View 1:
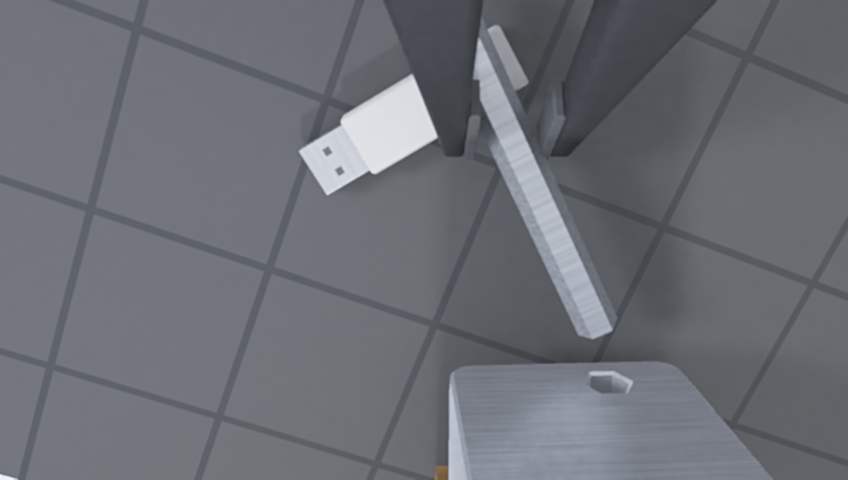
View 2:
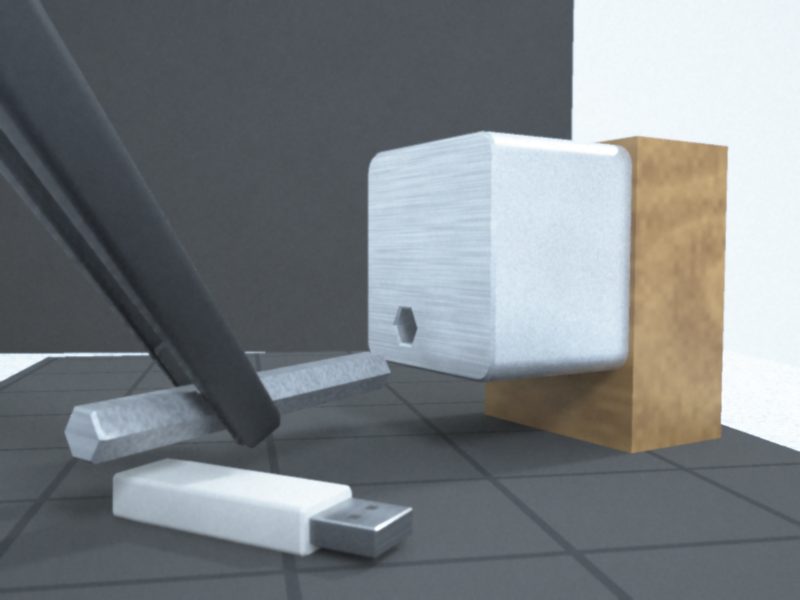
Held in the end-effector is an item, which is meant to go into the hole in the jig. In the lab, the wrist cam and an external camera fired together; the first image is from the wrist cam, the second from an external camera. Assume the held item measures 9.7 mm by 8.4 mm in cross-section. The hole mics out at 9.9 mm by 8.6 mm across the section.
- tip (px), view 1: [598, 328]
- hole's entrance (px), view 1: [607, 382]
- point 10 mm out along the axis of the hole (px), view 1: [611, 340]
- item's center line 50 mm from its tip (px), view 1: [509, 134]
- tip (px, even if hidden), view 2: [375, 369]
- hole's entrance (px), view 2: [404, 326]
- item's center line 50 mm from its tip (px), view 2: [230, 402]
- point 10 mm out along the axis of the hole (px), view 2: [369, 328]
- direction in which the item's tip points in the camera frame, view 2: [0.52, -0.05, 0.85]
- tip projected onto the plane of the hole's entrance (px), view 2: [403, 367]
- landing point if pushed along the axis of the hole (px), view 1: [596, 360]

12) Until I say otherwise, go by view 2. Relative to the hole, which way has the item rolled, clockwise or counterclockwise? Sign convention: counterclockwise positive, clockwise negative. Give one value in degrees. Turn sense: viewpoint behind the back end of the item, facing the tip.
-3

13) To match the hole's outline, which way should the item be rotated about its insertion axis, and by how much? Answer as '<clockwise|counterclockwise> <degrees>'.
counterclockwise 3

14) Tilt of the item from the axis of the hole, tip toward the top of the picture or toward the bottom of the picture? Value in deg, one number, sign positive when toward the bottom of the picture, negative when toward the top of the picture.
-4

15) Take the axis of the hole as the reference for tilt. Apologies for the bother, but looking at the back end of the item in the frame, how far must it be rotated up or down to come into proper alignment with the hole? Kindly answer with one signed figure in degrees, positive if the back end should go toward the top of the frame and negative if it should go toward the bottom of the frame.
+4°

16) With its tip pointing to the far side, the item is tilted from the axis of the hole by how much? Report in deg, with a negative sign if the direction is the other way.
26

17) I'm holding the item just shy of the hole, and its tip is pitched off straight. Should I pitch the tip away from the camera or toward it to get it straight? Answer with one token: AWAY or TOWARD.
TOWARD

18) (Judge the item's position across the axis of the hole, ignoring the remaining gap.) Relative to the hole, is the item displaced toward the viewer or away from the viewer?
Away from the viewer

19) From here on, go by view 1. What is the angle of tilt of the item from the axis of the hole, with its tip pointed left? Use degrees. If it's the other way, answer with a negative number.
-25
